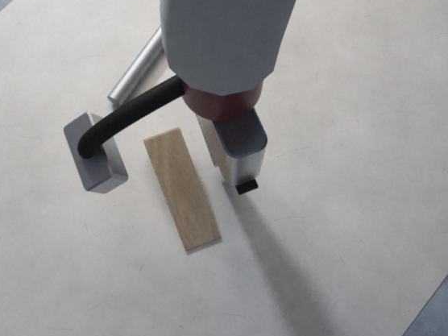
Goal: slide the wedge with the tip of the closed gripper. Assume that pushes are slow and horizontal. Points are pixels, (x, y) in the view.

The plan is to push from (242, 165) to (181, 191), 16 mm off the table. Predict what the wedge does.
It slides, and turns clockwise by about 30° (seen from above).
